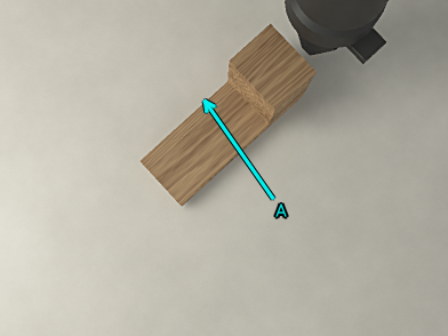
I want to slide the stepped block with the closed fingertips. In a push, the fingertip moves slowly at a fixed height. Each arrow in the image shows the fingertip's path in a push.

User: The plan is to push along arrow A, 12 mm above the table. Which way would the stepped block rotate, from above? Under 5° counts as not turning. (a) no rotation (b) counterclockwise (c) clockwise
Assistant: c

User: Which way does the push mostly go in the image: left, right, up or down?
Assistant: up

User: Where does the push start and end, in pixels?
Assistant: From (272, 198) to (205, 101)
